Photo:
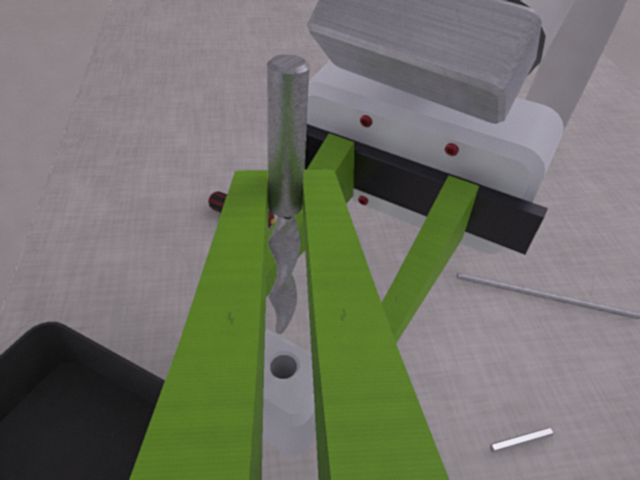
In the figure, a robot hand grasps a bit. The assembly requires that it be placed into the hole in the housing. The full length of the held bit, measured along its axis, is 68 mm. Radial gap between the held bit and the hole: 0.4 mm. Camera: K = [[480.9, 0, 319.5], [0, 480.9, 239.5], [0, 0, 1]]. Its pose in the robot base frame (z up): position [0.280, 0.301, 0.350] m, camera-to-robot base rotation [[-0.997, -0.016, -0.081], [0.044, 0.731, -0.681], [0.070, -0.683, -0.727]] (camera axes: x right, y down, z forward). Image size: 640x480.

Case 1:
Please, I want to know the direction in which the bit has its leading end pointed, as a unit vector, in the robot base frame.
[0.00, 0.09, -1.00]

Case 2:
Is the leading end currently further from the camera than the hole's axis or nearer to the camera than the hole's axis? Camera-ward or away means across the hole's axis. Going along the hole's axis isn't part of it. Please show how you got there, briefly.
Leading end at (282, 323), hole at (283, 365)
Gap along the axis ≈ 18.1 mm
Pushed straight in, it lands at (283, 360)
Its miss has a component of 4.2 px further from the camera
Scale that way ≈ 3.12 px/mm
Offset = 4.2 / 3.12 = 1.3 mm
Answer: Further

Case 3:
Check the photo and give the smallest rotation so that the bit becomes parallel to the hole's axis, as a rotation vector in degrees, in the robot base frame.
[-3, 2, 0]

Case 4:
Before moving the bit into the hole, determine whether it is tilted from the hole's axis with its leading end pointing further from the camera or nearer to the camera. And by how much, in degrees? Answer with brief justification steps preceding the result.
If it were straight, the bit would be seen about 36° from end-on
It's seen about 38° from end-on
Its back end leans 38 - 36 = 2° further from the camera, so its leading end points nearer to the camera
Answer: 2° nearer

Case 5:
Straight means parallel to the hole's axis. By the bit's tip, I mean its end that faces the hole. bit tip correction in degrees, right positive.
2

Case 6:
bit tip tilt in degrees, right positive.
-2

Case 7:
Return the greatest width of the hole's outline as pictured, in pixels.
28

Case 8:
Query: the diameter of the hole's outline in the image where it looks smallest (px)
24

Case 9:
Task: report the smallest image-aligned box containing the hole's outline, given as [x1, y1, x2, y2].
[269, 353, 297, 377]

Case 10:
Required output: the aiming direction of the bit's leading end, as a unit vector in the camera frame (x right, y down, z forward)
[-0.07, 0.74, 0.67]
